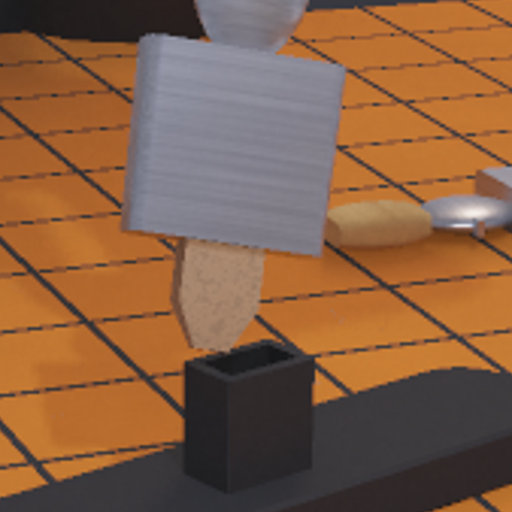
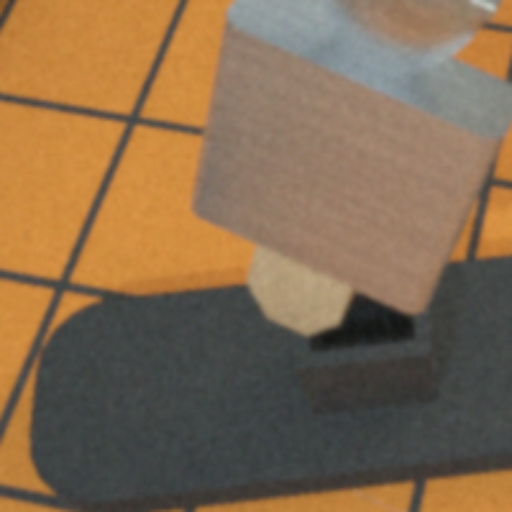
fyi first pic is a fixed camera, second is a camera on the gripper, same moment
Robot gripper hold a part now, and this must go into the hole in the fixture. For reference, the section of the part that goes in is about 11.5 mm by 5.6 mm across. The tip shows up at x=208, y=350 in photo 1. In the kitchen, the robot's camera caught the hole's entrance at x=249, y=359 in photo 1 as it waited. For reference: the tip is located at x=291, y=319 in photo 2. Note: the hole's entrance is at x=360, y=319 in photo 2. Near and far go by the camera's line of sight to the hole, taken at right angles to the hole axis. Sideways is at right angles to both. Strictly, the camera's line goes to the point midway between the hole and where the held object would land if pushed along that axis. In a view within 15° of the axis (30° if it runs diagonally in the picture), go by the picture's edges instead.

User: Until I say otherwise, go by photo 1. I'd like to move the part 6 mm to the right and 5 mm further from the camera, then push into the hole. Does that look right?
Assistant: No. Swing the part's back end 6° to the left and 23° nearer to the camera, pivoting on its tip. Roll it 26° anticlockwise, as seen from its back end. Then make that move, and slide it straight in.
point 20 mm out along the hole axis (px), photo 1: x=251, y=225
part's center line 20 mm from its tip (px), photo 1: x=225, y=209
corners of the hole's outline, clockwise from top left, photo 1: x=200, y=362, x=267, y=344, x=298, y=356, x=230, y=375
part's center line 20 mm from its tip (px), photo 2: x=327, y=207
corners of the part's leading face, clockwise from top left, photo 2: x=276, y=302, x=315, y=320, x=306, y=335, x=267, y=317
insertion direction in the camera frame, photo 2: [0.01, 0.57, 0.82]
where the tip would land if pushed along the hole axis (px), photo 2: x=295, y=329
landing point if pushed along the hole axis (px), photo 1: x=208, y=372

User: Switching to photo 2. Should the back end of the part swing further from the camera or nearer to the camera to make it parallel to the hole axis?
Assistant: nearer

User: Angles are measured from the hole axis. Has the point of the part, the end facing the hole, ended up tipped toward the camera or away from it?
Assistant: Toward the camera
